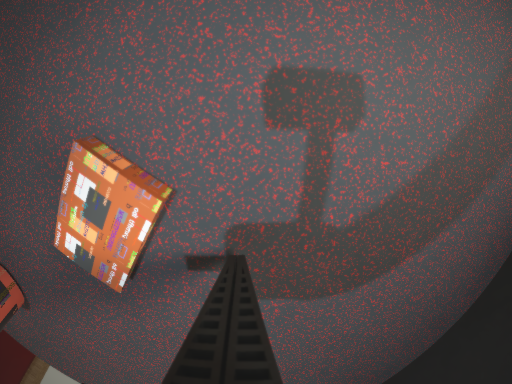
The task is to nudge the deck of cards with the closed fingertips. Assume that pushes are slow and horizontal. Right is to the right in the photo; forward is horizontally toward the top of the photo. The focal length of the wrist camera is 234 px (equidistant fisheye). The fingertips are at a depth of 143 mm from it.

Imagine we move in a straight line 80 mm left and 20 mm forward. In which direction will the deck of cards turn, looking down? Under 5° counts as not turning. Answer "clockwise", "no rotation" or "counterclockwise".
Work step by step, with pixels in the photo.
The push goes from (237, 258) to (117, 227).
In the photo, it goes mostly left.
The center of mass is at (101, 222).
The push's line passes through the center of mass.
Pushing left, through the center of mass, slides it with almost no turn.
Answer: no rotation
